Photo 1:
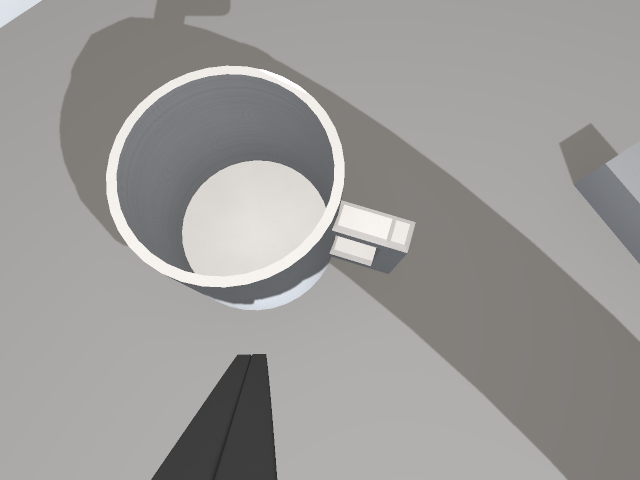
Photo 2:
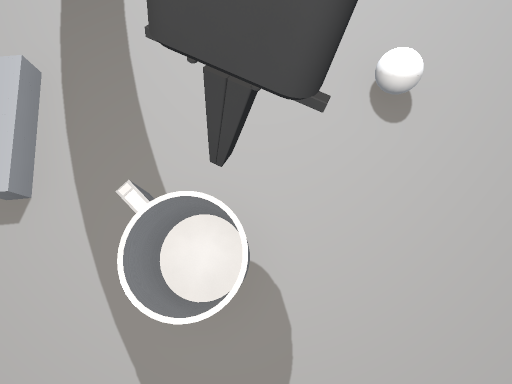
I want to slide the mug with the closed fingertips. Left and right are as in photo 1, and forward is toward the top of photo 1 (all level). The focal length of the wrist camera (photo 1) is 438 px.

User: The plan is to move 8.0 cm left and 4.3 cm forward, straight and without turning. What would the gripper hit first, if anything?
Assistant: Nothing

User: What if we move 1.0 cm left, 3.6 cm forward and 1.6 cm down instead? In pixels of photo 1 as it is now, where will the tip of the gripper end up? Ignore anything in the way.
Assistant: (236, 271)

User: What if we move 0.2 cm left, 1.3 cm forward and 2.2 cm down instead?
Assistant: (257, 336)
